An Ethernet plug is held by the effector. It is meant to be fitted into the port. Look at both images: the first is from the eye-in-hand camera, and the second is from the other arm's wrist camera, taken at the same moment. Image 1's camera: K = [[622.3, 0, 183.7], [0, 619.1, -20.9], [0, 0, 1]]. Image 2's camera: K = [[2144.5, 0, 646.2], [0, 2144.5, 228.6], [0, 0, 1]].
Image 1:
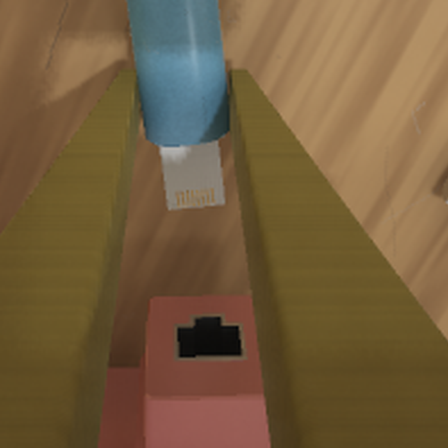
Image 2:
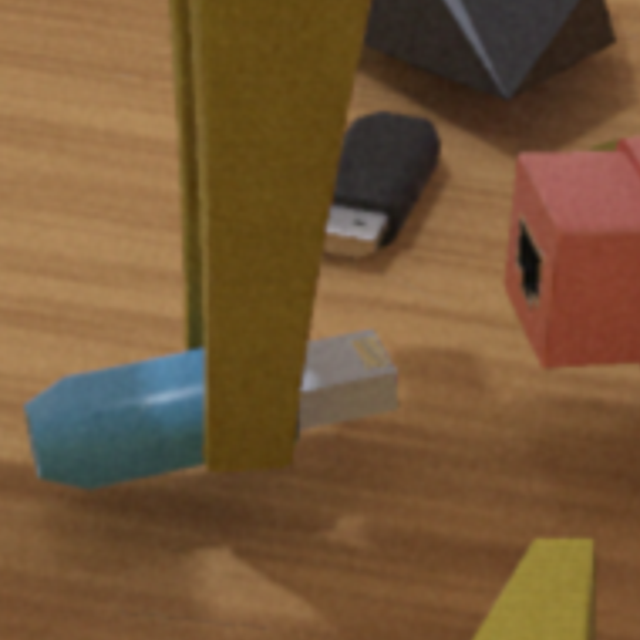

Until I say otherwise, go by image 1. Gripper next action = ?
Swing the Ethernet plug's back end 7 deg right and 5 deg to the near side, pivoting on its leading end. Shift the Ethernet plug 3 mm right and 16 mm to the near side. Then guide it straight in.
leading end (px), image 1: (196, 199)
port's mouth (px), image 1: (209, 341)
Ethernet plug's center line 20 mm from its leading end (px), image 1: (185, 108)
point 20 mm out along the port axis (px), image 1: (210, 254)
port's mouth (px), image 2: (529, 260)
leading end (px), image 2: (386, 368)
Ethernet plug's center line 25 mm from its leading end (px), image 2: (214, 404)
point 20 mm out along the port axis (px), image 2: (392, 266)
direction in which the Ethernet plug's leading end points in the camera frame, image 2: [0.92, -0.18, 0.36]
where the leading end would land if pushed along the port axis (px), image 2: (522, 360)
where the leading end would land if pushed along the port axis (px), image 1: (196, 279)
